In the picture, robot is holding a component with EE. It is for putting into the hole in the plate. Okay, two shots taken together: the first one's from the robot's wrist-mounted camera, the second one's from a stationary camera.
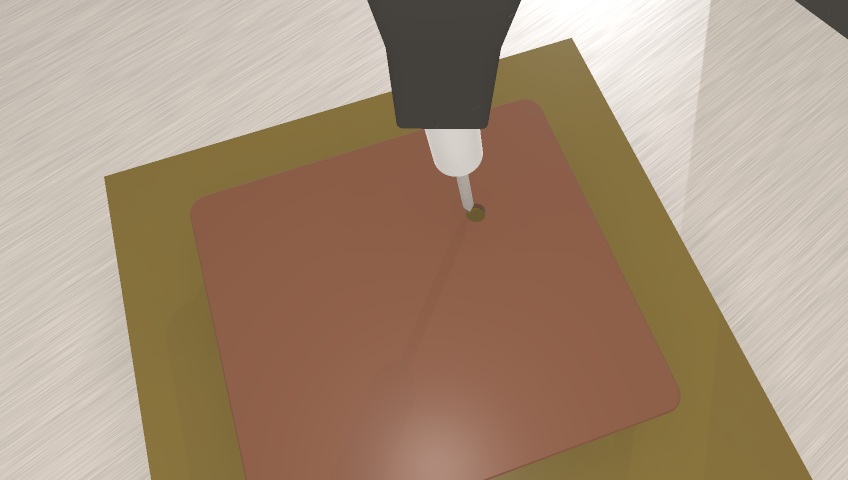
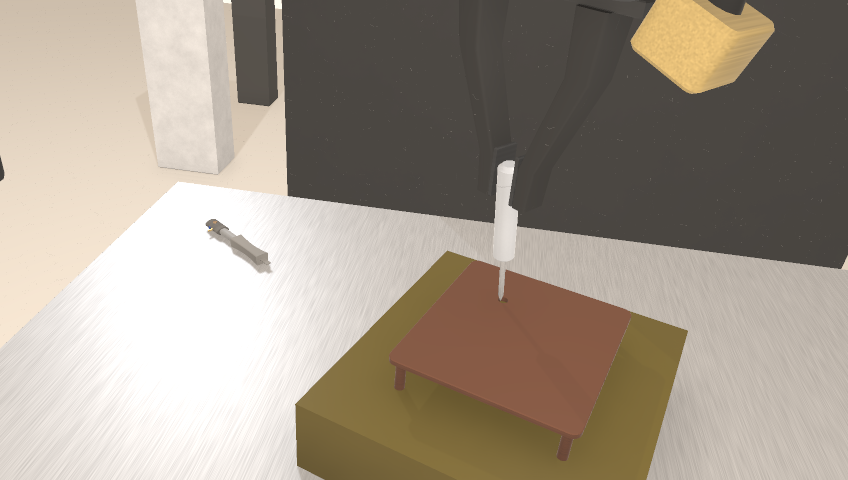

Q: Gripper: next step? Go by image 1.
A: Tilt the component's tail end 8° right, pivoting on its tip. Shift the component 0.0017 m right. Then guide it straight in.
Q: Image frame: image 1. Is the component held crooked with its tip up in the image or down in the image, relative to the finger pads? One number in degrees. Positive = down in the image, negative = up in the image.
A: -1
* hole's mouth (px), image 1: (475, 212)
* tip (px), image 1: (469, 210)
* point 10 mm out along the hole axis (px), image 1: (478, 195)
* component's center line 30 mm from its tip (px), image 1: (457, 153)
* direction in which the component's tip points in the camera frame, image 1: [0.16, 0.35, 0.92]
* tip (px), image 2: (500, 300)
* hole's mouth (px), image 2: (503, 300)
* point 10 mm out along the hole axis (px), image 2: (505, 284)
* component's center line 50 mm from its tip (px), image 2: (506, 220)
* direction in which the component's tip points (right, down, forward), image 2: [0.02, 0.81, 0.59]
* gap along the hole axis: 0.0002 m
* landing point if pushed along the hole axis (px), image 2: (500, 300)
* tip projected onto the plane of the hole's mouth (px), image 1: (469, 211)
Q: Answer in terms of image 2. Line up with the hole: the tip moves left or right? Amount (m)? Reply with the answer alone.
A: right, 0.0013 m
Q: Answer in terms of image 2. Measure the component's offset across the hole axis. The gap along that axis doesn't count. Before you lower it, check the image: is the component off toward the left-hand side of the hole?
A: Yes
